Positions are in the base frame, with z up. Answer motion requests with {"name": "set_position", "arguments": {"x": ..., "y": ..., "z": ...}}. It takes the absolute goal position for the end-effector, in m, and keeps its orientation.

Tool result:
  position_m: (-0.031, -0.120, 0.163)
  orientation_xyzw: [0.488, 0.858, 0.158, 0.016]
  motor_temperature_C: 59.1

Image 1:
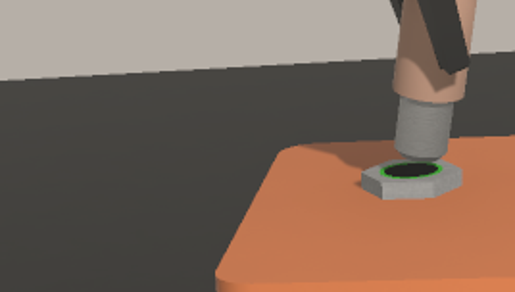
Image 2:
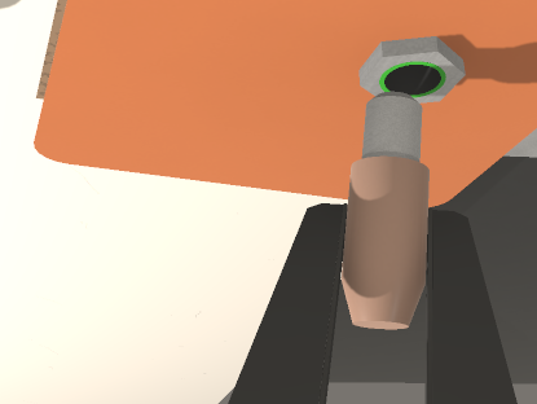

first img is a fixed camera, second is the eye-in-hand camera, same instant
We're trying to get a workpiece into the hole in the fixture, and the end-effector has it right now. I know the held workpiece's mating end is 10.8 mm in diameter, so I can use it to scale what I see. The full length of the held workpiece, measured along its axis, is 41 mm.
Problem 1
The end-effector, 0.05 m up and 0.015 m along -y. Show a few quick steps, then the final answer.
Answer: Now at (-0.031, -0.120, 0.163)
Move by (0.000, -0.015, 0.050)
x: -0.031 + 0.000 = -0.031
y: -0.120 - 0.015 = -0.135
z: 0.163 + 0.050 = 0.213
Final answer: {"name": "set_position", "arguments": {"x": -0.031, "y": -0.135, "z": 0.213}}
